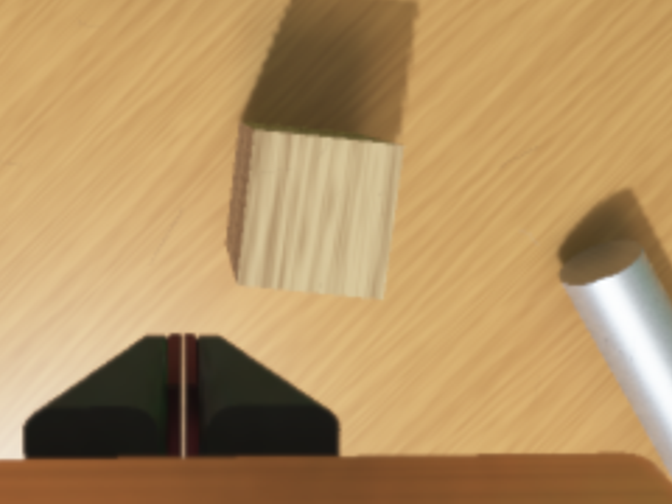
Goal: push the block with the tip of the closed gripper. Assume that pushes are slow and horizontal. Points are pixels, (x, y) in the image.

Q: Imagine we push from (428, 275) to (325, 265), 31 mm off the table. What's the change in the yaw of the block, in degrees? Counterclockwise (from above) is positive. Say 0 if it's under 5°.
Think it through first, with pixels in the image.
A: In the image, it goes mostly left.
The center of mass is at (303, 201). Projected to the push's height, it's at (307, 204).
The push's line passes below the center of mass.
Pushing left, below the center of mass, turns it clockwise.
Answer: -28
